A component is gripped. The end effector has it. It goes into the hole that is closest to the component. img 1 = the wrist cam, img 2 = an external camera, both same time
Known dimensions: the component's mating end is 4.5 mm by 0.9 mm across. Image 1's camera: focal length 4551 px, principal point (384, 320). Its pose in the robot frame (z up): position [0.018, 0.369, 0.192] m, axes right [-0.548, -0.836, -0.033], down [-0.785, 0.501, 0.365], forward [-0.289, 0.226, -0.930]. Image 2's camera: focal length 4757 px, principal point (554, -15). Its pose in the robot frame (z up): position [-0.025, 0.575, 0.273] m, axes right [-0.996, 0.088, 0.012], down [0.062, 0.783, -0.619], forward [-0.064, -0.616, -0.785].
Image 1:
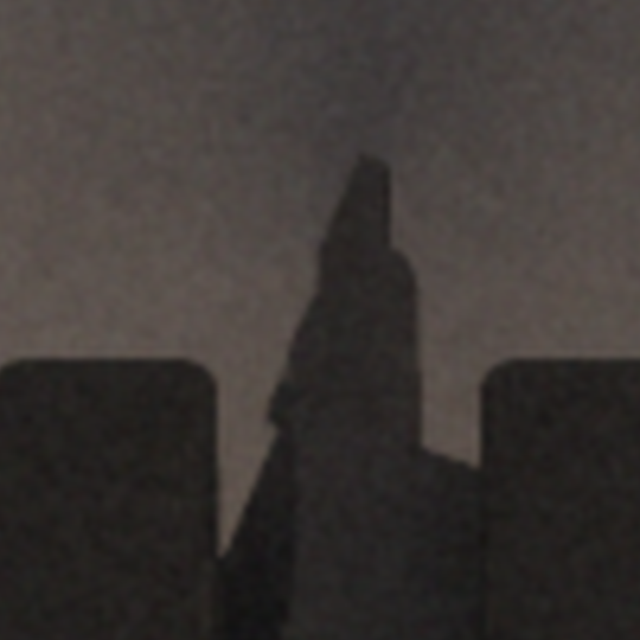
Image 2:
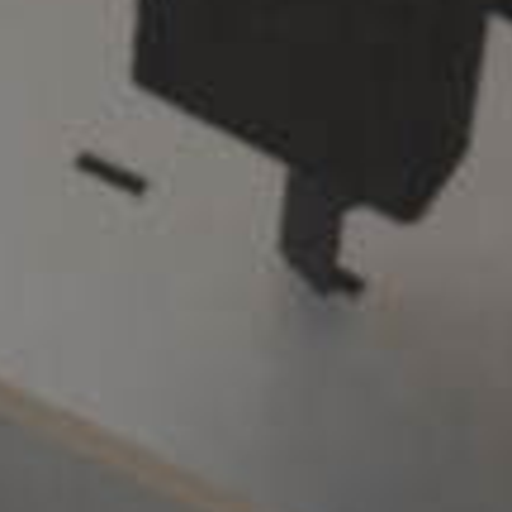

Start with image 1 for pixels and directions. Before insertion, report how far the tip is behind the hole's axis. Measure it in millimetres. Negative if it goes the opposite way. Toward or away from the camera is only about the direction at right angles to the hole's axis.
-1.0
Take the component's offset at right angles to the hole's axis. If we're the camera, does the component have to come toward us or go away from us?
away from us
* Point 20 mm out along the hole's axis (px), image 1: (349, 434)
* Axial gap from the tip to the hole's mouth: 0.3 mm
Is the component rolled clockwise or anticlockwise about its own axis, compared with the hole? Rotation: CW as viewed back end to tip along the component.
Clockwise
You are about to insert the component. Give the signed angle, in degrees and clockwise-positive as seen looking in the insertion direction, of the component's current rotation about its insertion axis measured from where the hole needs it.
+21.1°
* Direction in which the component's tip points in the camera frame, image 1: [-0.01, -0.45, 0.89]
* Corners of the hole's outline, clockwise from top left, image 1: (352, 167), (387, 167), (387, 289), (352, 289)
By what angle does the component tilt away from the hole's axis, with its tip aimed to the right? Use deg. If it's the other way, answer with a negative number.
-2.8
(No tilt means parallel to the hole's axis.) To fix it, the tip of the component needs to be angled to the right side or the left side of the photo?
It needs to be angled to the right side.
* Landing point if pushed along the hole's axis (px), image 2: (306, 274)
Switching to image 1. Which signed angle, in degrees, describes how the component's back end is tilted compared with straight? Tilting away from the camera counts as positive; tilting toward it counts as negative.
+5.0°
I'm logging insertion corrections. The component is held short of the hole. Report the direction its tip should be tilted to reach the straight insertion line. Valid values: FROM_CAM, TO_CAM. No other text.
FROM_CAM
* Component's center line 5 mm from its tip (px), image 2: (311, 224)
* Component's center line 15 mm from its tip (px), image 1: (350, 389)
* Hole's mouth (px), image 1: (370, 228)
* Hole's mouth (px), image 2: (327, 272)
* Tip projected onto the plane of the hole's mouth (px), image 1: (350, 201)
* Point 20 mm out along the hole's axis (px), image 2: (318, 74)
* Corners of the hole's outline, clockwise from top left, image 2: (298, 249), (366, 281), (356, 296), (287, 264)
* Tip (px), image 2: (305, 271)
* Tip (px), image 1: (350, 204)
